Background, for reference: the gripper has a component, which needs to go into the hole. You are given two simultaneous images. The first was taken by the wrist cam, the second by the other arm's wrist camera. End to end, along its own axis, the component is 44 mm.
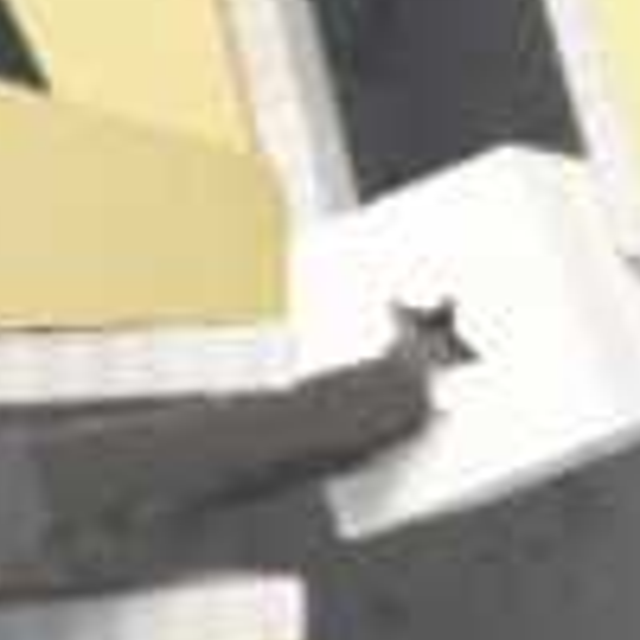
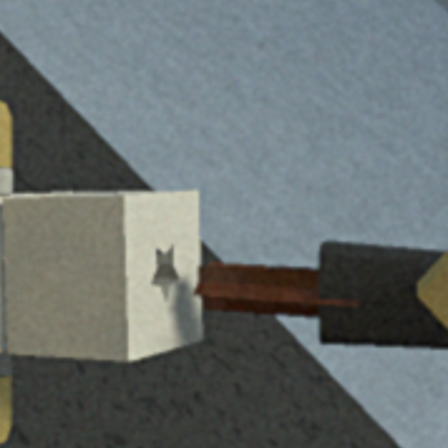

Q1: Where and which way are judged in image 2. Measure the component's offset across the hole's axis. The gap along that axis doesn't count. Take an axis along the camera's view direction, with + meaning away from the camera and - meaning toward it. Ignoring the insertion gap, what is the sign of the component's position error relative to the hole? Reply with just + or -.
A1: +
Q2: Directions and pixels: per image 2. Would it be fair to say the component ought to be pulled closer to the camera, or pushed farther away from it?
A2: pulled
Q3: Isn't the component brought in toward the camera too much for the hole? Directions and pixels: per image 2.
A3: No
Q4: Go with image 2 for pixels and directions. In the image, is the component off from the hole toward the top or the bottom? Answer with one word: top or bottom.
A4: bottom
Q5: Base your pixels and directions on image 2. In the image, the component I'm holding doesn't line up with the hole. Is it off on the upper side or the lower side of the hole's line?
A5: lower
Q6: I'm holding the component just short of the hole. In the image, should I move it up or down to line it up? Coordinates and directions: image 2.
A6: up
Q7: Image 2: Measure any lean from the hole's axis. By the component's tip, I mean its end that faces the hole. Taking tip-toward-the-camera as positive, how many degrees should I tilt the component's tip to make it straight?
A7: -2 degrees
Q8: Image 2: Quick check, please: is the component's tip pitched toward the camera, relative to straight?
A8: Yes
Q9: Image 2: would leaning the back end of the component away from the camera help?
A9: no
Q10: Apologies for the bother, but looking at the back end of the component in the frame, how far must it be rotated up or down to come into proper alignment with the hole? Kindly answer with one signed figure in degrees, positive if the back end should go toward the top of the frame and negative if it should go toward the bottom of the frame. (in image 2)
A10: +2°
